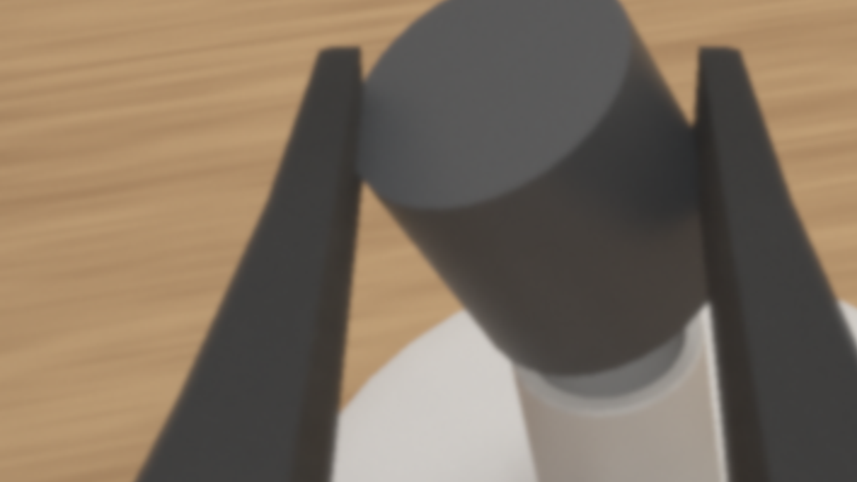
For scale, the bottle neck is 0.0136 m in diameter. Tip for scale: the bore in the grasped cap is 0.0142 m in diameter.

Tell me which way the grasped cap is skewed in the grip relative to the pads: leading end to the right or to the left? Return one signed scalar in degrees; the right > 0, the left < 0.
+25
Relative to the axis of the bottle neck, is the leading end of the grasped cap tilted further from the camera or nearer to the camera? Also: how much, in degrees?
Further, 3°
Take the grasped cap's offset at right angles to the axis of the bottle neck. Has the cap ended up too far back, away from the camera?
No
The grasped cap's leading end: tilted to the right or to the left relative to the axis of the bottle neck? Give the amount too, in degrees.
Right, 17°
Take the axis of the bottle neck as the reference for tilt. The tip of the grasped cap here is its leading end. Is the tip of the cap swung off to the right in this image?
Yes.
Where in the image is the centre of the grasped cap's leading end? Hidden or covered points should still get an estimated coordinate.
[604, 256]
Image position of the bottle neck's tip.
[605, 334]
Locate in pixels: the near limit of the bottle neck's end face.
[618, 411]
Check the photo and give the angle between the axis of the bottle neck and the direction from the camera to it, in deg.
42°
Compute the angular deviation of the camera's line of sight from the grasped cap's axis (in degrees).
44°
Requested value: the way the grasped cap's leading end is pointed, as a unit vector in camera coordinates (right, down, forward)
[0.42, 0.65, 0.63]
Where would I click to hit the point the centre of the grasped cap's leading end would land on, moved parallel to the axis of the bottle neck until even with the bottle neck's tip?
[618, 344]
